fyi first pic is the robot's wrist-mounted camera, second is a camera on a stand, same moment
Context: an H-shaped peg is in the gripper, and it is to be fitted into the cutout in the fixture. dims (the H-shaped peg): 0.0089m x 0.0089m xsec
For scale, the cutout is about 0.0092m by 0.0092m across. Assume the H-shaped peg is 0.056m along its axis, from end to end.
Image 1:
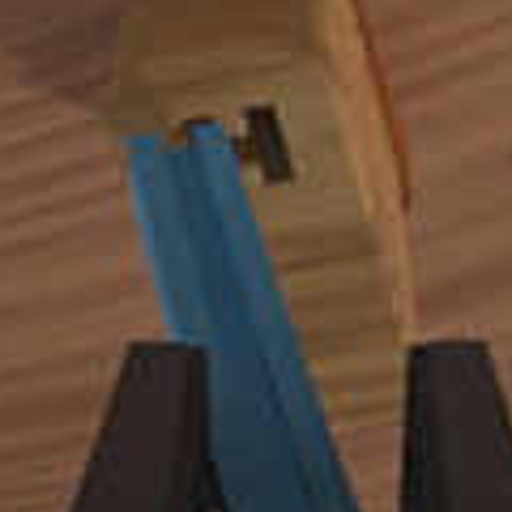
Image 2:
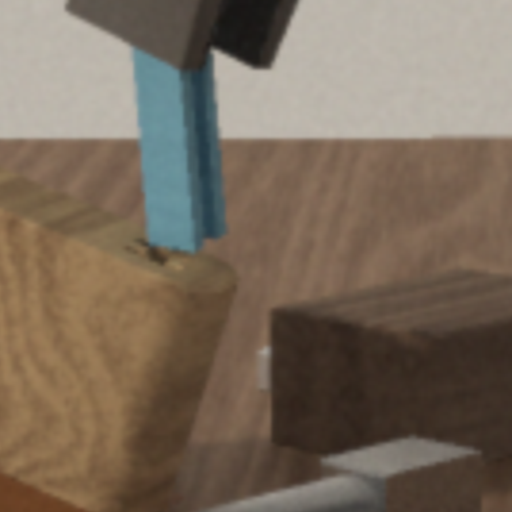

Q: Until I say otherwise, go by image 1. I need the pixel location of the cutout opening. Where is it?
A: (236, 152)
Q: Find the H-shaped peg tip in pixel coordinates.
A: (175, 156)
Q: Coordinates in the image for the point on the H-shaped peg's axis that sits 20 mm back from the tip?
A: (226, 327)
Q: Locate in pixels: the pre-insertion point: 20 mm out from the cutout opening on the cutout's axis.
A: (227, 287)
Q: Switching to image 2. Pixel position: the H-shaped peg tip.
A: (188, 240)
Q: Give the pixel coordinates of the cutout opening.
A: (159, 254)
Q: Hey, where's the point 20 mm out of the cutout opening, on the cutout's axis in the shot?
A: (196, 135)
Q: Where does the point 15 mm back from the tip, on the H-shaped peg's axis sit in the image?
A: (180, 150)
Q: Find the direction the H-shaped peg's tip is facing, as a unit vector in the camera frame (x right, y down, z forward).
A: [0.09, 0.94, 0.32]
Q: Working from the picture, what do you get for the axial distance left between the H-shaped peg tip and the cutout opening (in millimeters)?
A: 2.3
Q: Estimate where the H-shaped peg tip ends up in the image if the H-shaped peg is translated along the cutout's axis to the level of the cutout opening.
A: (184, 254)
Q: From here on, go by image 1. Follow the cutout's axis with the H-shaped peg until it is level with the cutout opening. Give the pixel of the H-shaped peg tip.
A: (177, 142)
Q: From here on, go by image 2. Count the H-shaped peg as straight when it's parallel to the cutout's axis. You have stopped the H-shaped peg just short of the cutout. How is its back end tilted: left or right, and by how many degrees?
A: Left, 20.9°
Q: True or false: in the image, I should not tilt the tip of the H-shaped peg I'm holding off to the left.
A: False
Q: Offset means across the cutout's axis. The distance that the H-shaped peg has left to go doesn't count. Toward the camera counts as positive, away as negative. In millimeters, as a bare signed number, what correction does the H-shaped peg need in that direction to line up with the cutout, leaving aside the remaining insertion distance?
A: 4.2
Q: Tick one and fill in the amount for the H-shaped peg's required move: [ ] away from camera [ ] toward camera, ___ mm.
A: Toward camera, 4.2 mm
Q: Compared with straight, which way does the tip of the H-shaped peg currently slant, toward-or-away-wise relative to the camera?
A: Away from the camera
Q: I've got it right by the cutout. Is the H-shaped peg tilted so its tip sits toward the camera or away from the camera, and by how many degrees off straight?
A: Tip away from the camera, 6.1°
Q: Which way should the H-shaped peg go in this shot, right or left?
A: It should go left.
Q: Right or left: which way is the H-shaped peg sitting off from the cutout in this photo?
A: right
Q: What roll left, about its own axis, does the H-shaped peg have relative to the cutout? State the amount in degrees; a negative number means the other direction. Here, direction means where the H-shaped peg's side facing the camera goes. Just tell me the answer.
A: +13.2
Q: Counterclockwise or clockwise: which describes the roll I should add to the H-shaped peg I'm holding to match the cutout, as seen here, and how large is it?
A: Counterclockwise, 13.2°.
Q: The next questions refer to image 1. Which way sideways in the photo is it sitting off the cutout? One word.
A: left
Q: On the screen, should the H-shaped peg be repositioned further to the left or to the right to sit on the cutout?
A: It should be repositioned further to the right.
